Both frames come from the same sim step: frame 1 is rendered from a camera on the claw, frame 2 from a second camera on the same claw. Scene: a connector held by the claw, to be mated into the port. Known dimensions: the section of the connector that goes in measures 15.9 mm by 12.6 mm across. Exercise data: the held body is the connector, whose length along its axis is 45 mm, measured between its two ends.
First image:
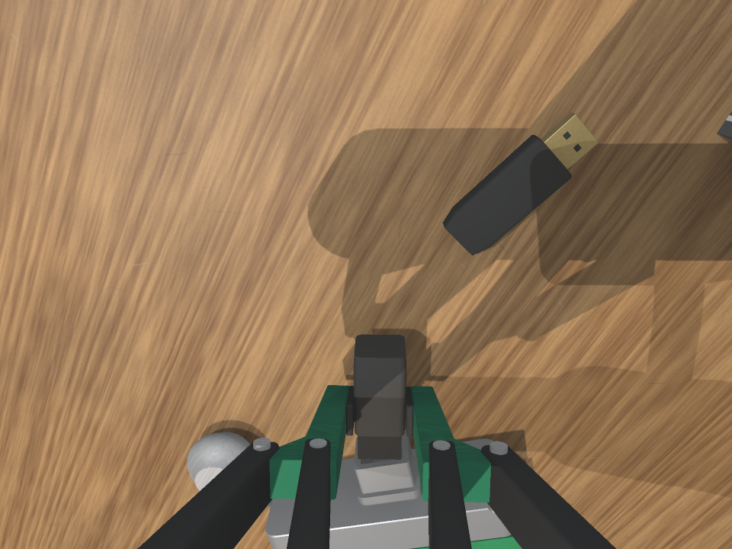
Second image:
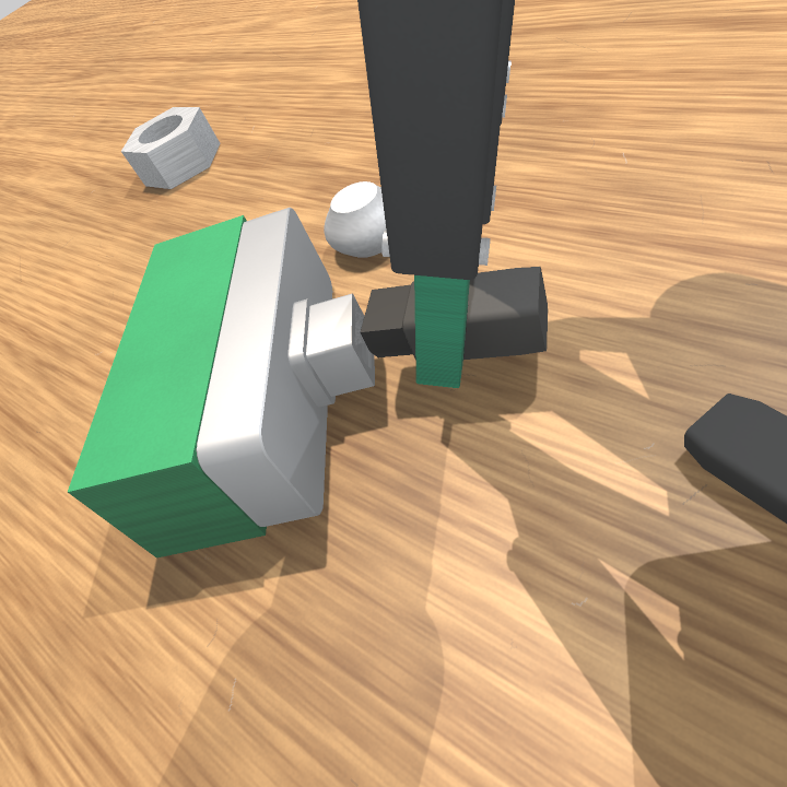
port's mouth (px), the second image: (363, 339)
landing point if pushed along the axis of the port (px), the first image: (381, 455)
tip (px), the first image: (379, 447)
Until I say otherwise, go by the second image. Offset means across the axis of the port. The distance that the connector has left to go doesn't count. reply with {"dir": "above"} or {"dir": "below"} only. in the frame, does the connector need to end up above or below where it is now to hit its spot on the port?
{"dir": "below"}
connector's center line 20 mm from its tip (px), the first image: (379, 404)
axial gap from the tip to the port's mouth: 4.1 mm
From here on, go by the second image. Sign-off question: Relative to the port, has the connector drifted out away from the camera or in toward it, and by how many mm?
In toward the camera, 2.4 mm
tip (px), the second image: (373, 327)
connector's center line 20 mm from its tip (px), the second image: (444, 319)
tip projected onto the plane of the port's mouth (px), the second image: (359, 331)
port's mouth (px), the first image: (381, 448)
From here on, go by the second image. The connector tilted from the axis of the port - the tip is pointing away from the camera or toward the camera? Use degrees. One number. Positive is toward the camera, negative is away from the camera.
-8.5
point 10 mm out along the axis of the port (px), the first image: (376, 429)
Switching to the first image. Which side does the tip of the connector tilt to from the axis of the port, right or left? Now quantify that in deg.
12.0° left
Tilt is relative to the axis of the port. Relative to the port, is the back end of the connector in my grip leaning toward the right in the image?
Yes
